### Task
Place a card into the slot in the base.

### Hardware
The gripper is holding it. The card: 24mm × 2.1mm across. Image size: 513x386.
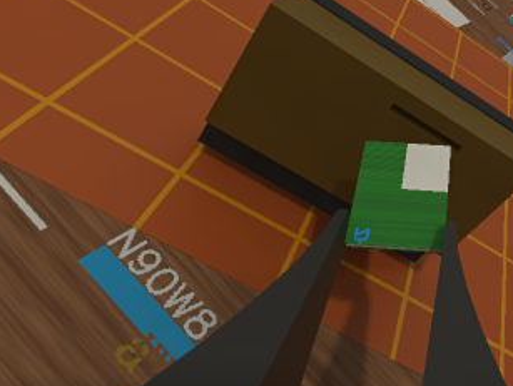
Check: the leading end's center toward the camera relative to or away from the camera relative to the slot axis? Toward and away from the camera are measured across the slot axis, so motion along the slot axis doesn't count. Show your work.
Leading end at (408, 145), slot at (425, 128)
Gap along the axis ≈ 12.5 mm
Pushed straight in, it lands at (415, 120)
Its miss has a component of 5.7 px toward the camera
Scale that way ≈ 2.65 px/mm
Offset = 5.7 / 2.65 = 2.2 mm
So: toward
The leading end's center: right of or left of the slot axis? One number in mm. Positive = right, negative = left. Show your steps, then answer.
Leading end at (408, 145), slot at (425, 128)
Gap along the axis ≈ 12.5 mm
Pushed straight in, it lands at (415, 120)
Its miss has a component of 11.9 px left
Scale that way ≈ 3.28 px/mm
Offset = 11.9 / 3.28 = 3.6 mm
So: -3.6
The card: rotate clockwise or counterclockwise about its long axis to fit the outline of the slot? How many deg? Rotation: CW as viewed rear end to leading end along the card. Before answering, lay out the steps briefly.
Across its leading end, its midline runs from (366, 142) to (450, 148)
Matched to the slot, that would run from (371, 128) to (443, 161)
So it's rolled about 32° counterclockwise
So: clockwise, 32°
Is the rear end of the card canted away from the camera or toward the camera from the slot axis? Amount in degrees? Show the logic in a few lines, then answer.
If it were straight, the card would be seen about 39° from end-on
It's seen about 52° from end-on
Its rear end leans 52 - 39 = 13° away from the camera, so its leading end points toward the camera
So: away, 13°
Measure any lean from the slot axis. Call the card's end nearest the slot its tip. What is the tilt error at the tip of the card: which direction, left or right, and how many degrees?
Left, 6°
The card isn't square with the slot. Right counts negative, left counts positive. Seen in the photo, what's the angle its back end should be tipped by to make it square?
6°
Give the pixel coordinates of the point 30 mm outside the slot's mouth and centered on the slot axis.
(408, 196)
